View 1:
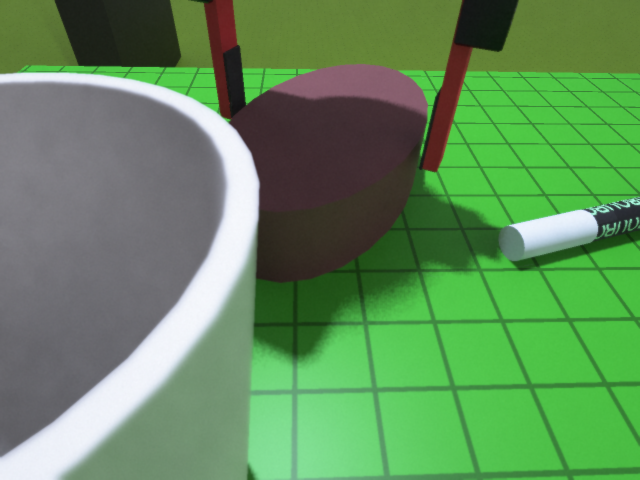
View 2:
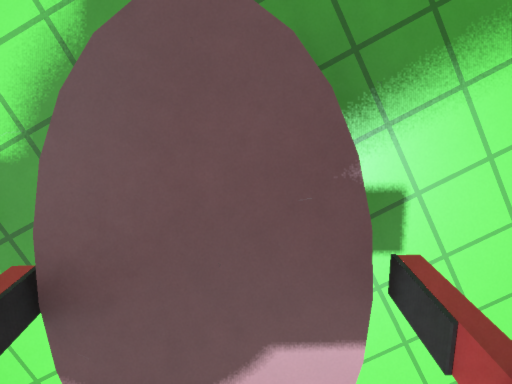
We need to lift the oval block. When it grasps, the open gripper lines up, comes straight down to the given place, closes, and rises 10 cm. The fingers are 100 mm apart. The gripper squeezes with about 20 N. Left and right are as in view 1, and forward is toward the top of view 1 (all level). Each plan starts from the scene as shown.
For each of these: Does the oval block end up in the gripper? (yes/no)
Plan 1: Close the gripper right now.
yes
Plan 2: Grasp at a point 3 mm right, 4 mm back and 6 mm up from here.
yes
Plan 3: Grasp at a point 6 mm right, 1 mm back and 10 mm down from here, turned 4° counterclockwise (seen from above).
yes
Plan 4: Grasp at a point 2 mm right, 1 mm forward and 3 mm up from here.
yes
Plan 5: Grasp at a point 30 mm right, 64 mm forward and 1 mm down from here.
no
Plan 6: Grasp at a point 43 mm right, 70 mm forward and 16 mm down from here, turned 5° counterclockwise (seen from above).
no
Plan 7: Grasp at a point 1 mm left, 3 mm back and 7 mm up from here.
yes
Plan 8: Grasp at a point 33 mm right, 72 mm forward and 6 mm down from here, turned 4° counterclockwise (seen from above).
no
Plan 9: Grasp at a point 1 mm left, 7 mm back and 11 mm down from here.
yes
